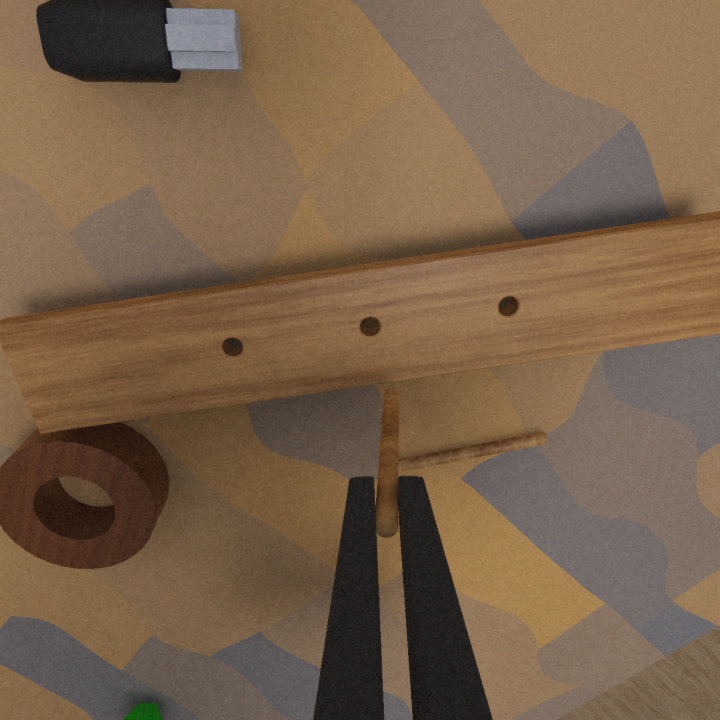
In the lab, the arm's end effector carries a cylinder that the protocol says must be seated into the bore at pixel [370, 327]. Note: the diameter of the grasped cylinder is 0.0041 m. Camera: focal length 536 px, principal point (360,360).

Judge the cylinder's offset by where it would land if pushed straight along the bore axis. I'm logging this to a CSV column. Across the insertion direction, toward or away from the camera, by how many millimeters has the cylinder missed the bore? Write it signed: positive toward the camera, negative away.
-17.0
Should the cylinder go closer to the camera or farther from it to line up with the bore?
Closer
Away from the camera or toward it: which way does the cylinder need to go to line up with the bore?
toward
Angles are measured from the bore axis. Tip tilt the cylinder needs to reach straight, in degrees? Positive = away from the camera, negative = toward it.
-2°
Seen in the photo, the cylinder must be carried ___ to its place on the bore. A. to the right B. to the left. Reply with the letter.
B
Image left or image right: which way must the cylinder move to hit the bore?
Image left
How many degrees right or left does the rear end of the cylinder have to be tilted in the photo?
7° right.
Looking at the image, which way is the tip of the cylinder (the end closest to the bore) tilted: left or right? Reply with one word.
right
